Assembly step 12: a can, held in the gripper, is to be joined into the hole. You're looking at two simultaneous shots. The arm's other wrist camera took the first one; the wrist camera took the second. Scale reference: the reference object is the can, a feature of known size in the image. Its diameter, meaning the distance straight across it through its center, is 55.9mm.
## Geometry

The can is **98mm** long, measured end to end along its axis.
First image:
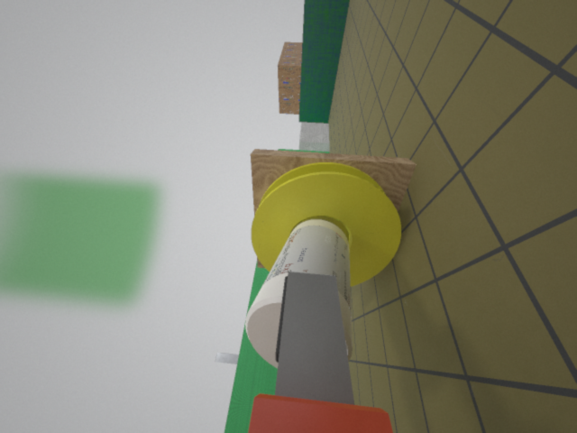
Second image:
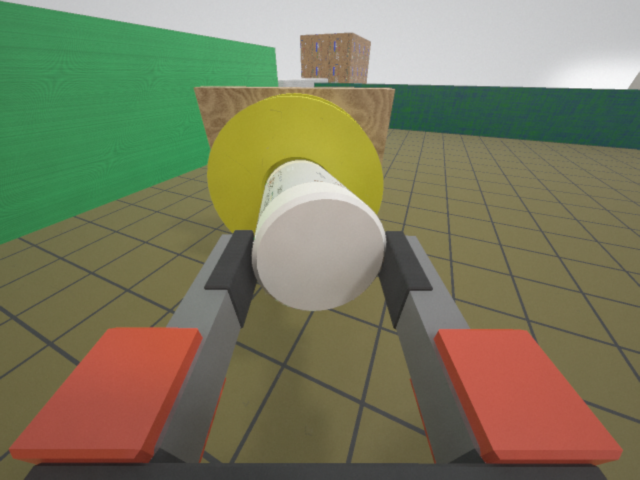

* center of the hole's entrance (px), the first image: (319, 241)
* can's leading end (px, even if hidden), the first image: (318, 246)
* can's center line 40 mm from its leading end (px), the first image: (311, 272)
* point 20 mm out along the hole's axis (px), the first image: (320, 256)
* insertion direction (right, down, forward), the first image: [0.08, -0.54, 0.84]
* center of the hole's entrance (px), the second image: (298, 194)
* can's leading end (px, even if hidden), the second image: (300, 197)
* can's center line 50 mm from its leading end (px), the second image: (308, 219)
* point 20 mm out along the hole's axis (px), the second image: (296, 206)
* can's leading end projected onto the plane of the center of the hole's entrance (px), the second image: (301, 192)
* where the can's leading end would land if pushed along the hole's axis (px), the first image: (317, 239)
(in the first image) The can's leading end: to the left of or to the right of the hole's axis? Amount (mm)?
left, 1.9 mm
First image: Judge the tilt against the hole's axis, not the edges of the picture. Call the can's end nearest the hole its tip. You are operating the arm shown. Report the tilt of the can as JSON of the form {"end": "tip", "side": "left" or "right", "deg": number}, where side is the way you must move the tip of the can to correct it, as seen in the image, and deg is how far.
{"end": "tip", "side": "left", "deg": 8}
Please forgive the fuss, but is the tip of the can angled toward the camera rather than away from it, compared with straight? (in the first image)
No
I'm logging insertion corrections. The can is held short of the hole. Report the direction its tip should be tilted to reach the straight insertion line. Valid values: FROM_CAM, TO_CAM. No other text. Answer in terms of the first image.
TO_CAM
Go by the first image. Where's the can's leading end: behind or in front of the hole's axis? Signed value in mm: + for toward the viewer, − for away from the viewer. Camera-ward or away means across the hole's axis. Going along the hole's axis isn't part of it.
2.8
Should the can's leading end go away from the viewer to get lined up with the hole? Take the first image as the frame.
yes
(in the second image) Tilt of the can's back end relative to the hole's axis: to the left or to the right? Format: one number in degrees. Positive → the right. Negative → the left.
7
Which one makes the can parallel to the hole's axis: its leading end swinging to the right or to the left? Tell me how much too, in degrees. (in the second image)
right, 7 degrees
